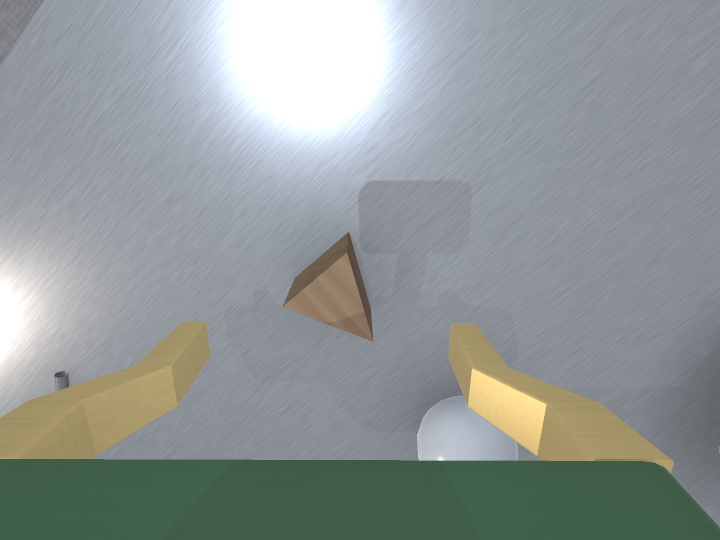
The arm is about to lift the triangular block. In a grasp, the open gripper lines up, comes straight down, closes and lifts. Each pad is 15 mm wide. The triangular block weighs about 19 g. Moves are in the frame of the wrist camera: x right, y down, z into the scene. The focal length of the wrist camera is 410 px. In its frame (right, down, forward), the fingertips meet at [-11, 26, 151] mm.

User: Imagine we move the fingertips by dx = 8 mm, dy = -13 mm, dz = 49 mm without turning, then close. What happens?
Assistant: It's held firmly, and lifts cleanly.
